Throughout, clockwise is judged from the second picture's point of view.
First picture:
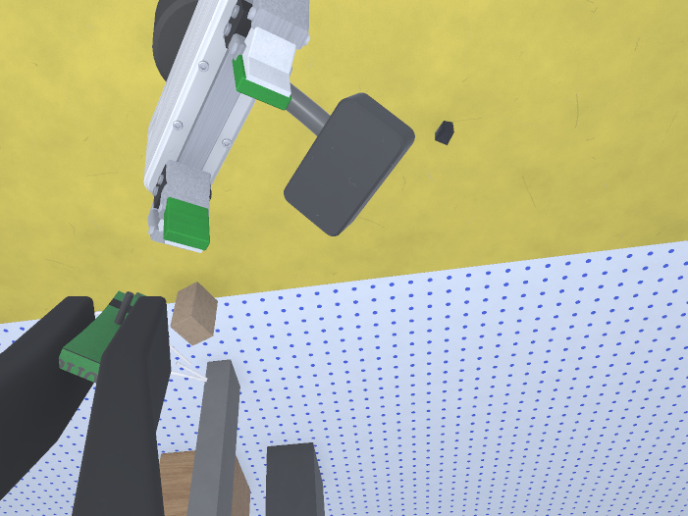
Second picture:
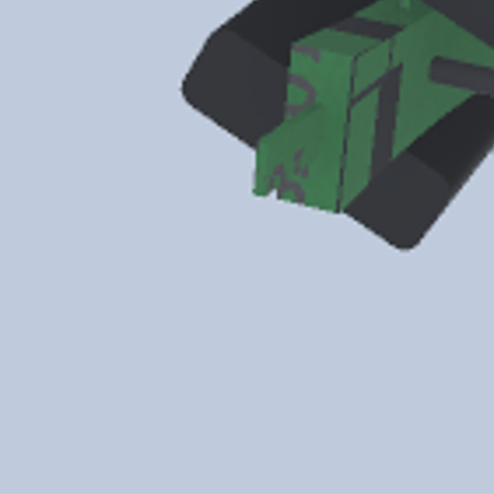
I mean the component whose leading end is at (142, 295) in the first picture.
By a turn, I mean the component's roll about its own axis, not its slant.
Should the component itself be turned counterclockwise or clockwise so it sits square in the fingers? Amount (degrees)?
Clockwise, 25°
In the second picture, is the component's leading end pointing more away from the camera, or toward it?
Toward
